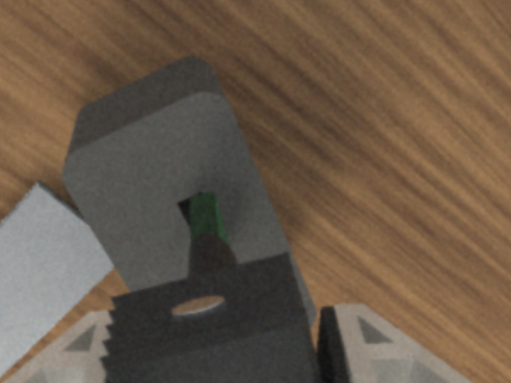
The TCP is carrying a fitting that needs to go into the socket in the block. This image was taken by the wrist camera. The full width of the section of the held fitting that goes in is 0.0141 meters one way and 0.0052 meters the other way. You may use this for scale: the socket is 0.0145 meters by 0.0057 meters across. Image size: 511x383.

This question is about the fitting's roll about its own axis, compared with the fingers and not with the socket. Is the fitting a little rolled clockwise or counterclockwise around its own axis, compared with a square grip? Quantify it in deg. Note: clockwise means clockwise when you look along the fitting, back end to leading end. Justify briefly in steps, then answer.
Across its leading end, its midline runs from (199, 225) to (221, 219)
Square in the fingers, that would run from (199, 223) to (222, 222)
So it's rolled about 13° counterclockwise
Final answer: Counterclockwise, 13°
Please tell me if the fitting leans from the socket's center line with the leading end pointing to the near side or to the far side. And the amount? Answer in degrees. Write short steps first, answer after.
If it were straight, the fitting would be seen about 26° from end-on
It's seen about 25° from end-on
Its back end leans 26 - 25 = 1° to the near side, so its leading end points to the far side
Final answer: Far side, 1°
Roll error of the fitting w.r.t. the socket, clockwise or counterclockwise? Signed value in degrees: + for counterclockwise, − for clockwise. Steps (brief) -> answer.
Across its leading end, its midline runs from (199, 225) to (221, 219)
Matched to the socket, that would run from (200, 227) to (221, 218)
So it's rolled about 9° clockwise
Final answer: -9
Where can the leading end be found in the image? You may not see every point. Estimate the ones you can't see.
(210, 222)
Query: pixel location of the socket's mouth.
(203, 226)
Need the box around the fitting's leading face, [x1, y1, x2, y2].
[190, 191, 229, 252]
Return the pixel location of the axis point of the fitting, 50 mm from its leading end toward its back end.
(223, 366)
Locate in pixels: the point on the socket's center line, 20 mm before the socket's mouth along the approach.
(212, 272)
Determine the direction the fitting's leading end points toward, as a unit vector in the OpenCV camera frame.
[-0.04, -0.53, 0.85]
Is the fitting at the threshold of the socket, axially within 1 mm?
Yes
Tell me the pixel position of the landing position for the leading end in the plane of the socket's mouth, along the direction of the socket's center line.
(210, 221)
